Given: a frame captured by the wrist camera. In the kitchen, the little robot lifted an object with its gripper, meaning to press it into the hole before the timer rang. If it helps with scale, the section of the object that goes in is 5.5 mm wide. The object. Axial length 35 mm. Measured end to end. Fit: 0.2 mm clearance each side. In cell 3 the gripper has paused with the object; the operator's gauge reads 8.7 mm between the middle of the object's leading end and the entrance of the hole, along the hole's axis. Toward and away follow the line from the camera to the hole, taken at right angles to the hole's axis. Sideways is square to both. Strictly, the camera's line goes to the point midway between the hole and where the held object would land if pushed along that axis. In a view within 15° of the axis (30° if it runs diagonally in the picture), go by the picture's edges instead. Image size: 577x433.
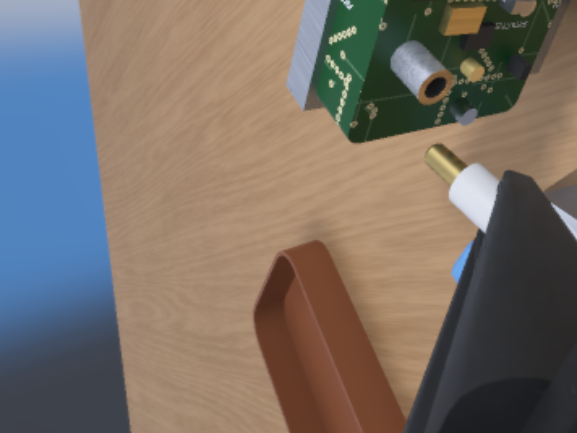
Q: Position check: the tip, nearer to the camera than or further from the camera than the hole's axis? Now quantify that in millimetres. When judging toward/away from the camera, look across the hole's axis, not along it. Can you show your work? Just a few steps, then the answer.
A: Tip at [432, 151], hole at [435, 87]
Gap along the axis ≈ 8.7 mm
Pushed straight in, it lands at [410, 126]
Its miss has a component of 12.1 px further from the camera
Scale that way ≈ 2.62 px/mm
Offset = 12.1 / 2.62 = 4.6 mm
So: 4.6 mm further

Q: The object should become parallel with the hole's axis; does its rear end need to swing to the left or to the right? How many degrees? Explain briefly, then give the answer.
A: Tip at [432, 151]
10 mm back along its center line: [463, 179]
If it were straight, that would be at [458, 183]
The difference has a component of 5.8 px to the right
At about 4.97 px/mm, that's 5.8 / 4.97 = 1.2 mm
Its rear end leans asin(1.2 / 10) = 7° that way, so its tip points to the left
So: 7 degrees left
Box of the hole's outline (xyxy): [424, 76, 446, 98]
